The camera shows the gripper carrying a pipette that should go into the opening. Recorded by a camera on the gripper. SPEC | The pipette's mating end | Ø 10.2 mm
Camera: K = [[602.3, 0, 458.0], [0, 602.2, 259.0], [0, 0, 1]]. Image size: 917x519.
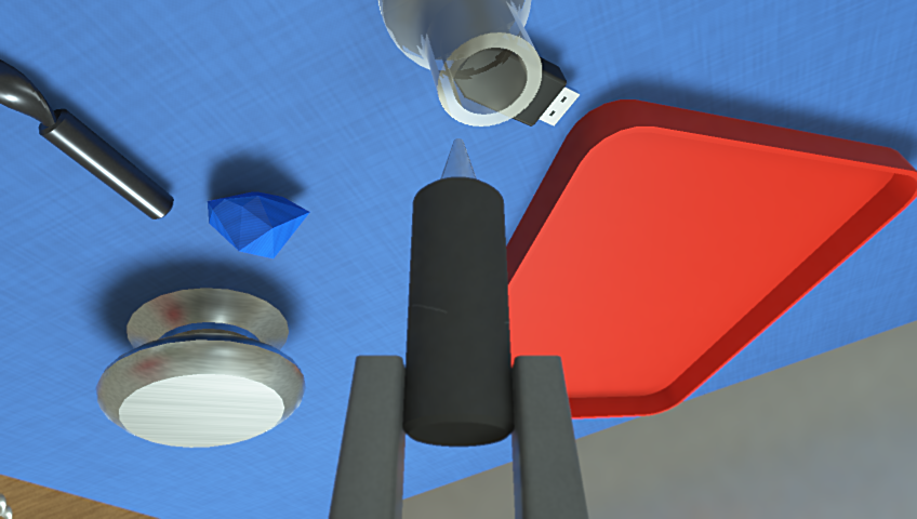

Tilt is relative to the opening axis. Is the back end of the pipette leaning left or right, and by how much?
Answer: Left, 13.4°
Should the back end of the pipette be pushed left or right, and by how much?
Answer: Right, 13.4°
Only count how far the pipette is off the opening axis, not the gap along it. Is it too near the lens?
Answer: No
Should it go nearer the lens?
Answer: Yes
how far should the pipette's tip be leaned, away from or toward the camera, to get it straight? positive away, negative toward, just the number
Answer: +6.1°
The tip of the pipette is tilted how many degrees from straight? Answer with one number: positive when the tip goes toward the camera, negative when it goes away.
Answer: +6.1°
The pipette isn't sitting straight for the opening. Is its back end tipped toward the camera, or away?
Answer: Away
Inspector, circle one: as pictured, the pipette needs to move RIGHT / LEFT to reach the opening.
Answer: Right
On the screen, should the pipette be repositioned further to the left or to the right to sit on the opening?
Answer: It should be repositioned further to the right.
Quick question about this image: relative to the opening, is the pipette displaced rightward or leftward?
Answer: It's displaced leftward.
